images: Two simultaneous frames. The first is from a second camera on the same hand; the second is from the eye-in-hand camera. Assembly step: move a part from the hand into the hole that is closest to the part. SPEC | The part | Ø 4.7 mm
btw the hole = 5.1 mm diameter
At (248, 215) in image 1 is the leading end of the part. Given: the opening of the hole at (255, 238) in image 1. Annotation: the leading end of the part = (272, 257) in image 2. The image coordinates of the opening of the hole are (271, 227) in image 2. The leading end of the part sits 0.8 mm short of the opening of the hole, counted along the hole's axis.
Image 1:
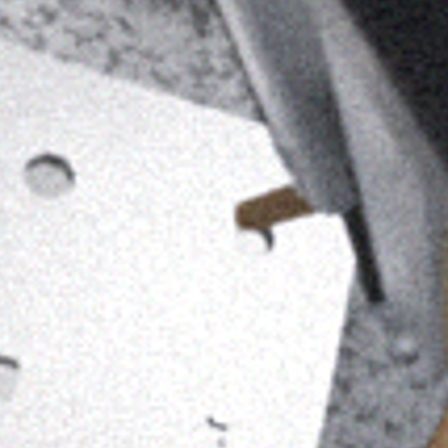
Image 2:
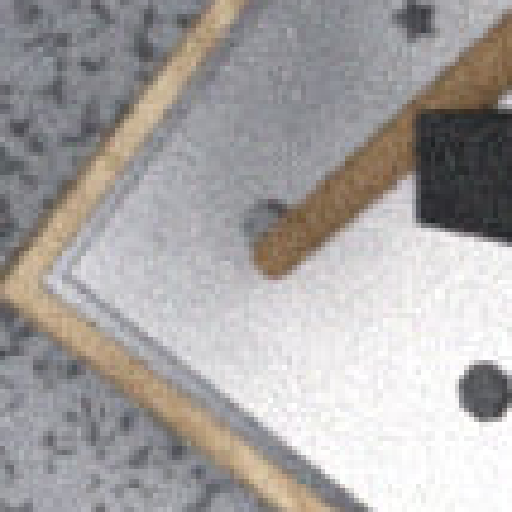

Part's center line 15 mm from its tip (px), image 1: (278, 206)
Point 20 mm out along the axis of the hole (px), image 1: (296, 185)
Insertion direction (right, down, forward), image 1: [-0.38, 0.27, 0.88]
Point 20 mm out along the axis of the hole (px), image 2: (334, 208)
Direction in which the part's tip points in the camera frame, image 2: [-0.28, 0.45, 0.85]
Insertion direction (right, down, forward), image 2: [-0.20, 0.22, 0.96]
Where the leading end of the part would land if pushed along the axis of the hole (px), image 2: (270, 258)
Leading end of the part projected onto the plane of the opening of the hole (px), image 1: (247, 217)
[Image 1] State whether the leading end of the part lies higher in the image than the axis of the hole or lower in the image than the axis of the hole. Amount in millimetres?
Higher, 2.8 mm
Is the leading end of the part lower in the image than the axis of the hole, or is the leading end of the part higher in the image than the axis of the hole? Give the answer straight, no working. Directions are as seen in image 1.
Higher
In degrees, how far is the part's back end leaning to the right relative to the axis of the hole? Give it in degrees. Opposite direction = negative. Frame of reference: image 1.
2
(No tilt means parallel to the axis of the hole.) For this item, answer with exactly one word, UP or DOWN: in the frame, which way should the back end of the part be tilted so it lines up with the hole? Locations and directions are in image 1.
UP
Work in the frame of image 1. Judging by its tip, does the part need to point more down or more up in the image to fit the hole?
down
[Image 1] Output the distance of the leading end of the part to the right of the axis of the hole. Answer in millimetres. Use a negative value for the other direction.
-1.3
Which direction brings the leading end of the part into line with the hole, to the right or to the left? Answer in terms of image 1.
Right
